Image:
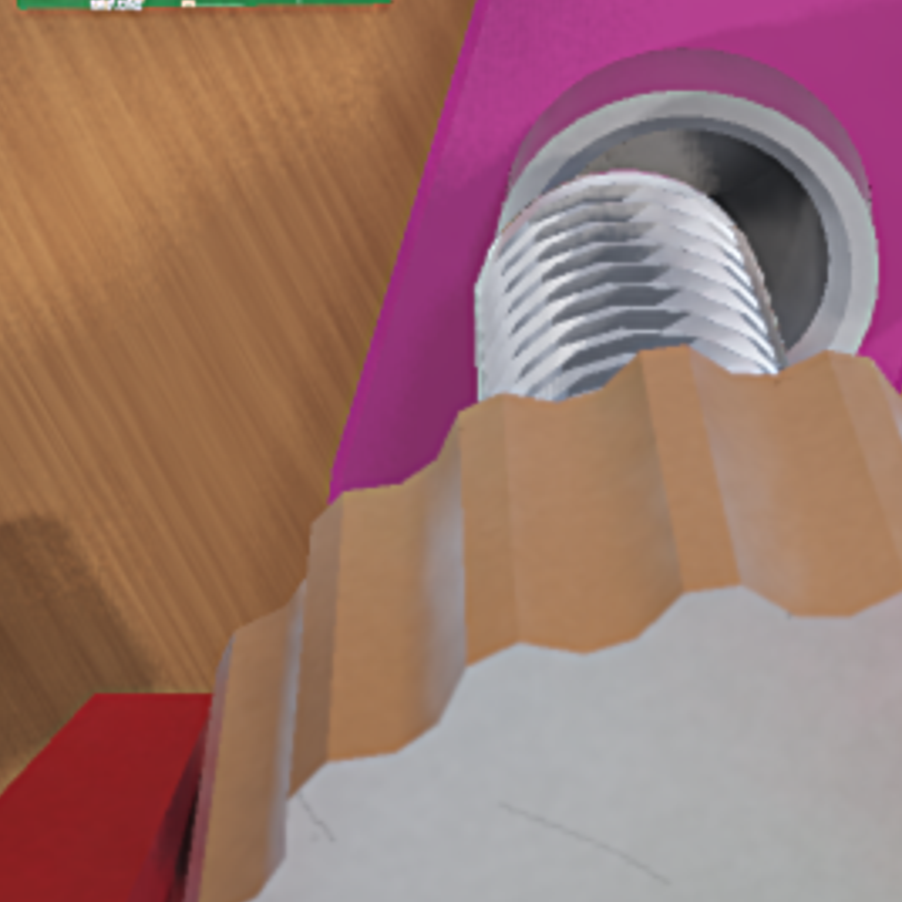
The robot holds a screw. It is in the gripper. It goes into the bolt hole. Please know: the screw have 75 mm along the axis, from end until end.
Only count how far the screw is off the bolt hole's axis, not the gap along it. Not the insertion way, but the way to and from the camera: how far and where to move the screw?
2.1 mm farther from the camera

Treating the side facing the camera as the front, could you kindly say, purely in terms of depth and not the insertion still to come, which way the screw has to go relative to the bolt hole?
Toward the back

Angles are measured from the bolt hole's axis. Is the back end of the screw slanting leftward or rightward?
It slants rightward.

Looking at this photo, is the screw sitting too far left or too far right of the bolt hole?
It's sitting too far left.

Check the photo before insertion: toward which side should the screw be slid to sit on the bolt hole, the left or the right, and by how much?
The right, 4.7 mm

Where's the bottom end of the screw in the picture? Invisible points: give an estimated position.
(618, 296)

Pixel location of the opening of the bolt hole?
(685, 271)

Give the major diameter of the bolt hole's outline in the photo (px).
288

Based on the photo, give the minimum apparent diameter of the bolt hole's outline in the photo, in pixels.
263

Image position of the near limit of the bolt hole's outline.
(696, 137)

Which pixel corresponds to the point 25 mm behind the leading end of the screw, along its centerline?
(650, 479)

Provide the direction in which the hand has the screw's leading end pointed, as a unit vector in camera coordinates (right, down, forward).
[-0.12, -0.28, 0.95]

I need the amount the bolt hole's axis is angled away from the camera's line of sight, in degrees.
25

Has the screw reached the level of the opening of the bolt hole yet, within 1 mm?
No

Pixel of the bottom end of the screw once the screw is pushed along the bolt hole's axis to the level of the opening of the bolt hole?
(624, 240)

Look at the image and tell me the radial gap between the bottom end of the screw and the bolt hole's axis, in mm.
5.1
